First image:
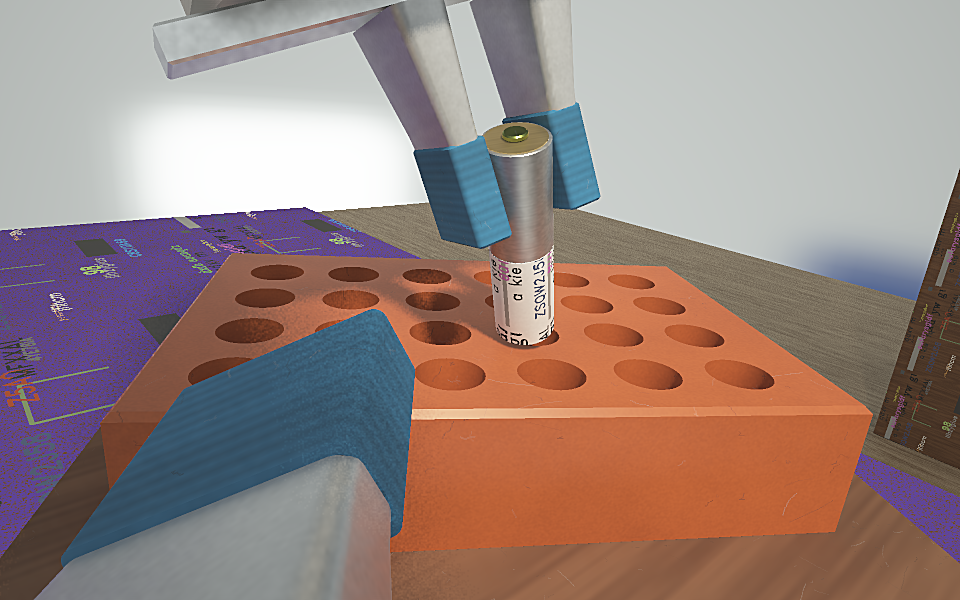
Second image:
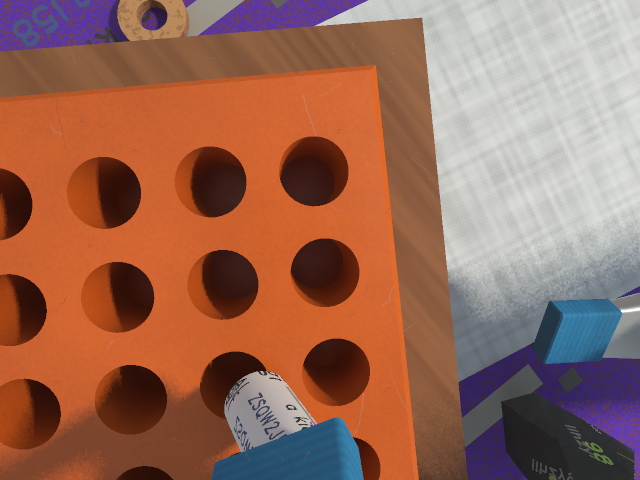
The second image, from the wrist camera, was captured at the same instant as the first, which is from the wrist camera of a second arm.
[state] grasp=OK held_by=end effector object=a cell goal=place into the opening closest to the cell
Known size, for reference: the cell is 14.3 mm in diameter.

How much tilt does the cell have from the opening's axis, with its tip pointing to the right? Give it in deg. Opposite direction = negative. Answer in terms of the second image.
-22.4
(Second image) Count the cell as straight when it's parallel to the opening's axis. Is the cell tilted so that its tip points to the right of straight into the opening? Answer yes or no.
no
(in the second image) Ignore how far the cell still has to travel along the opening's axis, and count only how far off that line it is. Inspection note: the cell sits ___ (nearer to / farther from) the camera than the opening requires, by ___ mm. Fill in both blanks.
Farther from, 0.8 mm
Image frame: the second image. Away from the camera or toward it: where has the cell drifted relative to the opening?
Away from it
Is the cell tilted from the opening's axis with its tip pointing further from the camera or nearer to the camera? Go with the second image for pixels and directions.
nearer
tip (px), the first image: [524, 325]
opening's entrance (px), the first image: [529, 333]
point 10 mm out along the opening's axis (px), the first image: [533, 296]
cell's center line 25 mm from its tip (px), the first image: [520, 242]
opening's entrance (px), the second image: [235, 385]
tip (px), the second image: [257, 401]
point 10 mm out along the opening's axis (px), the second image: [229, 403]
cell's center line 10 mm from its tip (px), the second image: [272, 427]
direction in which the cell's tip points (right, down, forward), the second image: [-0.42, -0.20, 0.89]
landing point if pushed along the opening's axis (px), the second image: [258, 394]
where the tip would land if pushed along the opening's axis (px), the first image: [523, 341]
